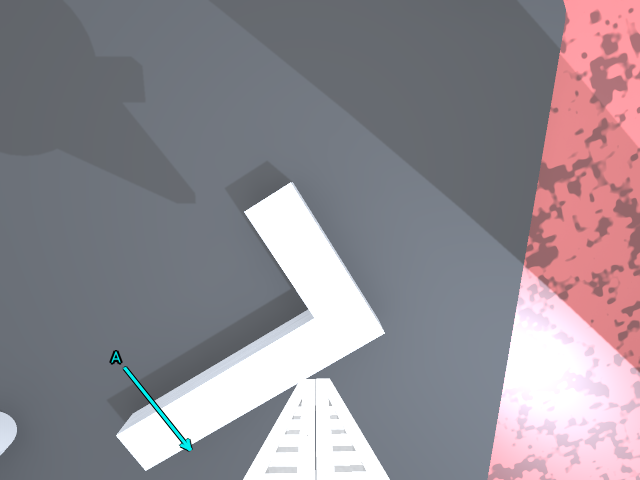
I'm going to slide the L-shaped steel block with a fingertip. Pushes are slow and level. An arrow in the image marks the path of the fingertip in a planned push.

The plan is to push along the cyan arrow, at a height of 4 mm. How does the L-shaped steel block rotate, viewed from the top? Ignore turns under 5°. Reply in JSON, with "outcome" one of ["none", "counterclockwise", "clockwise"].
{"outcome": "counterclockwise"}

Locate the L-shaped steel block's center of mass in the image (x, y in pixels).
[265, 340]
